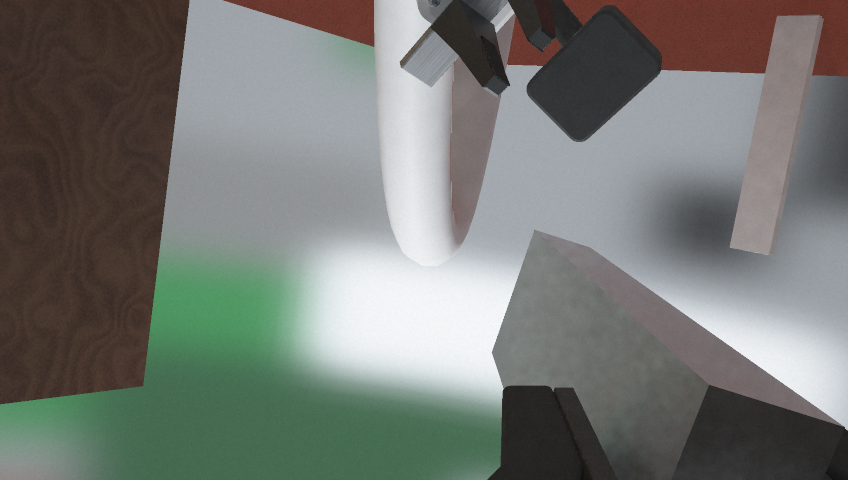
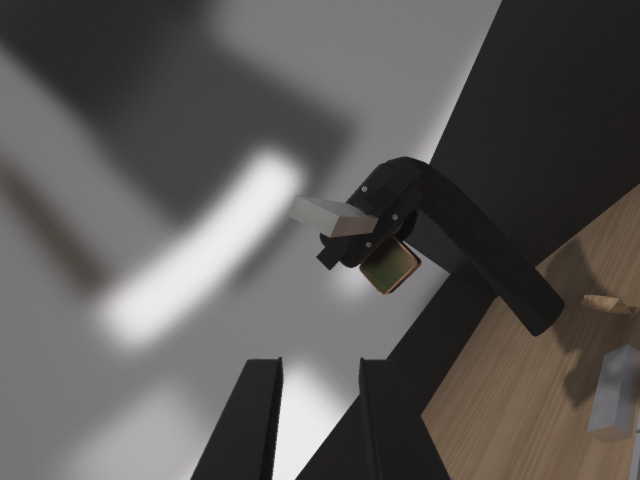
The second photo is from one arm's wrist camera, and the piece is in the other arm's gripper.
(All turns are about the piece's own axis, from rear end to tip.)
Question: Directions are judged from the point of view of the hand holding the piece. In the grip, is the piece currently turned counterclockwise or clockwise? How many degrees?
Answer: Clockwise, 17.9°
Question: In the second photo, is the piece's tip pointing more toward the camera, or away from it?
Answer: Toward
